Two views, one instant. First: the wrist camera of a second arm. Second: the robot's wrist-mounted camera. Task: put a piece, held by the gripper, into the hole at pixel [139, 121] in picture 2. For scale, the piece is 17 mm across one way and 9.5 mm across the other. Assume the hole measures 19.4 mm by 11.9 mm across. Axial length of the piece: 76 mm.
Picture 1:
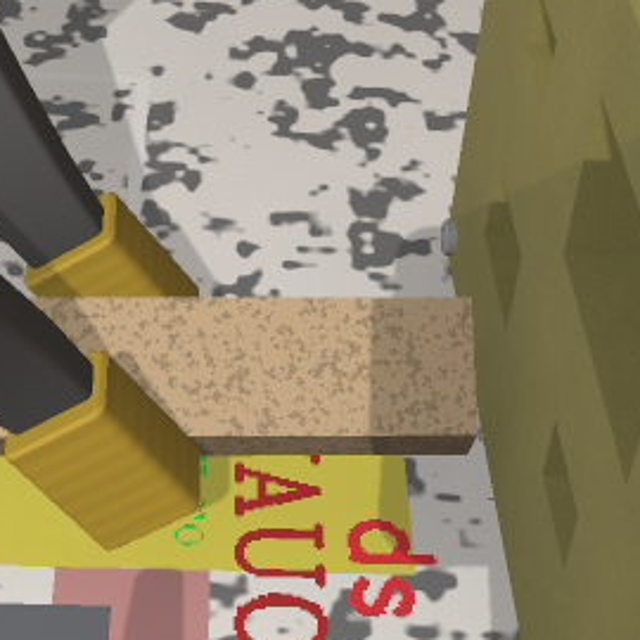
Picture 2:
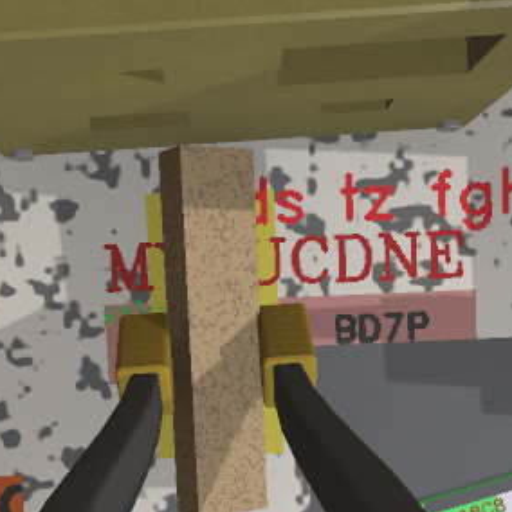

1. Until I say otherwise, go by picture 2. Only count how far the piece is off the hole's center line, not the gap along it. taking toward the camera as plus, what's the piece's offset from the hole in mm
-10.2 mm

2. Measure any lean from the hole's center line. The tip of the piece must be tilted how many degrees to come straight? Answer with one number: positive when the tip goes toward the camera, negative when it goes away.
-3°

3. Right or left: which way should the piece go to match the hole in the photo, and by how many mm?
Left, 12.7 mm
